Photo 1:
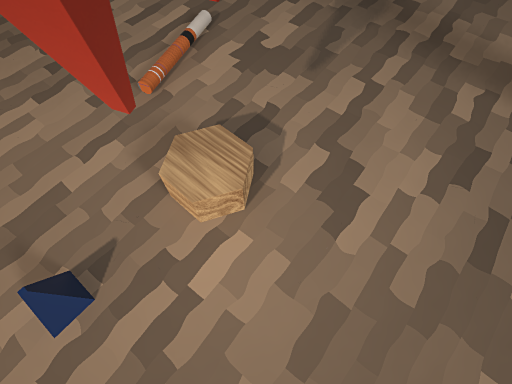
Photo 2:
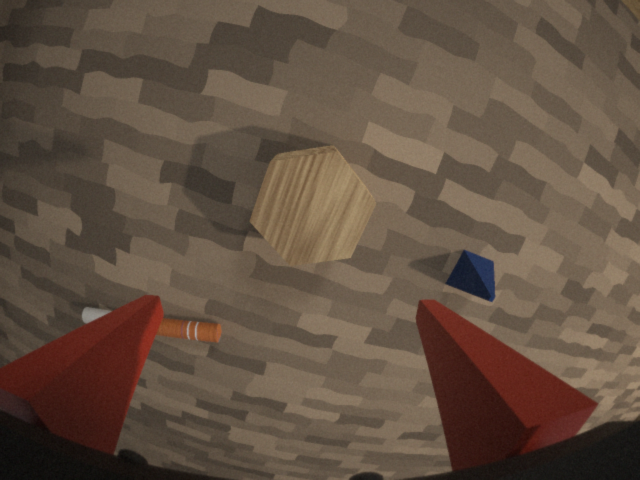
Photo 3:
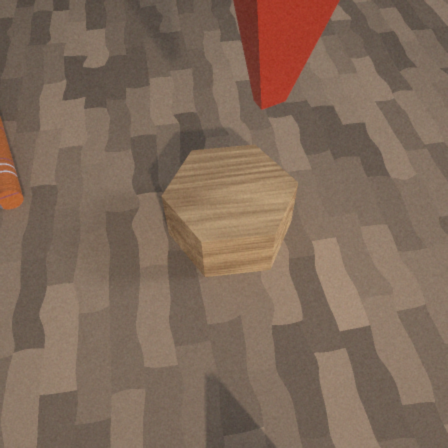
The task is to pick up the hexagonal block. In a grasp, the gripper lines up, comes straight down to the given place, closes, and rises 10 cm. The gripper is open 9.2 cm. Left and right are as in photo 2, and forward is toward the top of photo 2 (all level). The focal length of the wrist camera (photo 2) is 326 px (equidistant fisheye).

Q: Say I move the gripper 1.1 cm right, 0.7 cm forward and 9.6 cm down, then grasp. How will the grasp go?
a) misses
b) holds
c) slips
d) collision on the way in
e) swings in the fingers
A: b

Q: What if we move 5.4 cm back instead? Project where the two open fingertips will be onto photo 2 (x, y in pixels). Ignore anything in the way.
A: (193, 401) and (396, 406)

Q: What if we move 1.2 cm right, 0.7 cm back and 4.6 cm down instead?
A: (225, 266) and (414, 267)

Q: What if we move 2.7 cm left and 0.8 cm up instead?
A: (95, 311) and (343, 326)

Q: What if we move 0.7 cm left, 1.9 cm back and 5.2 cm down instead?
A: (197, 280) and (372, 283)

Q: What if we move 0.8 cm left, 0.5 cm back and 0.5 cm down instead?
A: (151, 307) and (390, 313)

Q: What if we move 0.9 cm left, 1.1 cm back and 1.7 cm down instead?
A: (164, 303) and (381, 309)

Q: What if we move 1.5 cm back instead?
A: (170, 336) and (411, 341)

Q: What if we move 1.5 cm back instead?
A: (170, 335) and (411, 340)
